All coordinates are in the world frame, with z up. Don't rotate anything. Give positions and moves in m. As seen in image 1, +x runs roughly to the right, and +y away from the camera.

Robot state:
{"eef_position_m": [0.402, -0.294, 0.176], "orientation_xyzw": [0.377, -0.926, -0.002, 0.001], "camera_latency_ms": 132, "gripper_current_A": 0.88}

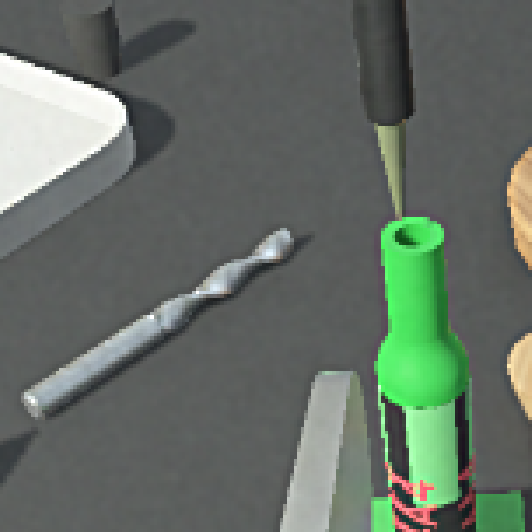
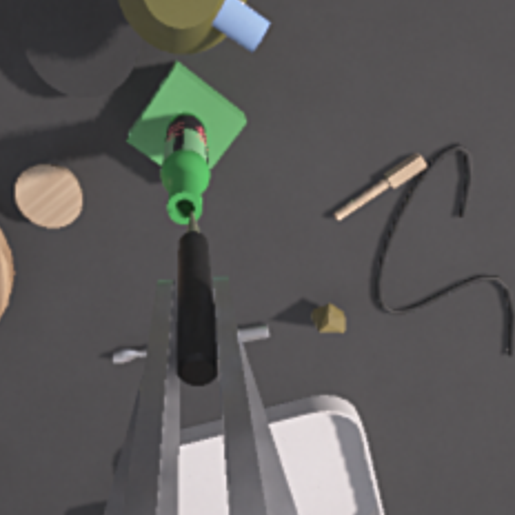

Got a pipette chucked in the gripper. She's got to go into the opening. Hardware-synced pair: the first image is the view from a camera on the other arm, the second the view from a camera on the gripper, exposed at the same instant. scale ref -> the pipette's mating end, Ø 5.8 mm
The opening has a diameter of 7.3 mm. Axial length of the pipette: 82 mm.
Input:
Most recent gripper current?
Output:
0.88 A

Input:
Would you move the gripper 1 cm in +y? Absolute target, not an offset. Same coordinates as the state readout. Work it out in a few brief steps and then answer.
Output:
Now at [0.402, -0.294, 0.176]
Move by [0.000, 0.010, 0.000]
x: 0.402 + 0.000 = 0.402
y: -0.294 + 0.010 = -0.284
z: 0.176 + 0.000 = 0.176
Answer: [0.402, -0.284, 0.176]
